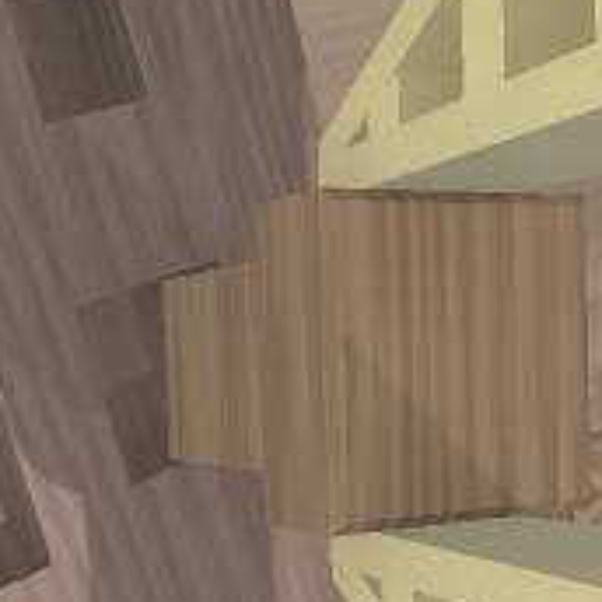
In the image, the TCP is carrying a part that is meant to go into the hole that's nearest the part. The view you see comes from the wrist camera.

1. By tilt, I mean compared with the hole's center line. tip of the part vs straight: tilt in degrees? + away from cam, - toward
+9°

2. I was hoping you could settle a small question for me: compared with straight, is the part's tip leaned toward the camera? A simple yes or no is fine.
No

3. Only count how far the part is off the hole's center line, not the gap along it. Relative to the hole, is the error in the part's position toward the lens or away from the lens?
Away from the lens

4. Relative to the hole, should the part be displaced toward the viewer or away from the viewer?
Toward the viewer

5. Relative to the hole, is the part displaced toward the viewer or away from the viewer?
Away from the viewer

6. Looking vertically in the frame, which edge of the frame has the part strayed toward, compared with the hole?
The bottom edge

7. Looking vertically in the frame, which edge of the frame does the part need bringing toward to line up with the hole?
The top edge

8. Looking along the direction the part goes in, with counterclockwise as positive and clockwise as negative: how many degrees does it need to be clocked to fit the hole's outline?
16°

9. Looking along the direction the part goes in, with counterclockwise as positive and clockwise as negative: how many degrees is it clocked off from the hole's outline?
-16°

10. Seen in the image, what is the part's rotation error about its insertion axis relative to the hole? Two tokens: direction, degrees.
clockwise 16

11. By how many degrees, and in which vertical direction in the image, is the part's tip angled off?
2° up
